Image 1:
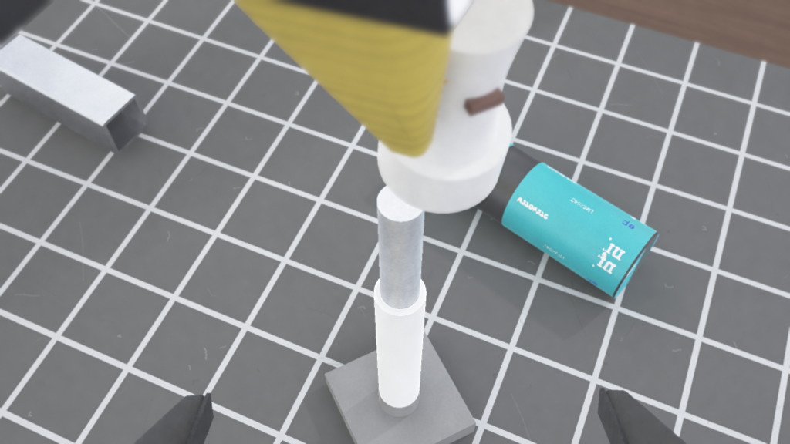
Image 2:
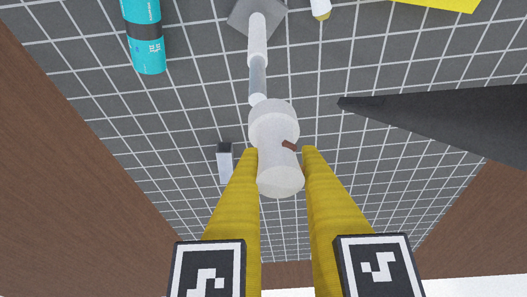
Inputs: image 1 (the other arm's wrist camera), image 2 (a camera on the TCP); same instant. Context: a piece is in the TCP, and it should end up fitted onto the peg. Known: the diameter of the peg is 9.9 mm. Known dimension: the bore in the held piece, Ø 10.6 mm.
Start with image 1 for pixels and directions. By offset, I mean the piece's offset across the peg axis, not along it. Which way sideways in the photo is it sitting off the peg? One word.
right
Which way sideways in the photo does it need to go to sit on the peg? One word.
left
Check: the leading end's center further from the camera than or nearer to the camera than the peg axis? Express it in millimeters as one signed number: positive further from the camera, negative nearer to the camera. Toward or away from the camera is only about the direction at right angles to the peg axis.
-10.5
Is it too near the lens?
Yes
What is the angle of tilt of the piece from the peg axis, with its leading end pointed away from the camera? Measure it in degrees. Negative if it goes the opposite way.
+3.9
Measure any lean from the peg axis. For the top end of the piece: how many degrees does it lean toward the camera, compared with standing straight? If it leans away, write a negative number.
+3.9°
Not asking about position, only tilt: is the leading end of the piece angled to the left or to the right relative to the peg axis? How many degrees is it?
3.8° left
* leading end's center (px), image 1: (438, 160)
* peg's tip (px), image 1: (401, 201)
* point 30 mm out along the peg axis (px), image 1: (402, 103)
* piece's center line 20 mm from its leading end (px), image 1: (454, 85)
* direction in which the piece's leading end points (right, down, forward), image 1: [-0.06, 0.48, 0.87]
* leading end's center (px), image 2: (272, 119)
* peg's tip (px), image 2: (257, 100)
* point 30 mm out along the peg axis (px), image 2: (258, 140)
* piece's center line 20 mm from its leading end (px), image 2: (276, 150)
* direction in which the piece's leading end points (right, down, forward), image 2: [-0.06, -0.67, 0.74]
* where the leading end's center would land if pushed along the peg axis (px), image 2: (269, 82)
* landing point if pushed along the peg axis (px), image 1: (432, 246)
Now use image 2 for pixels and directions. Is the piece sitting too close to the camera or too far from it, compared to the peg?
Too close
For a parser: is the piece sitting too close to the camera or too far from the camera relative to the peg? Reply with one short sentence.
It is too close to the camera.
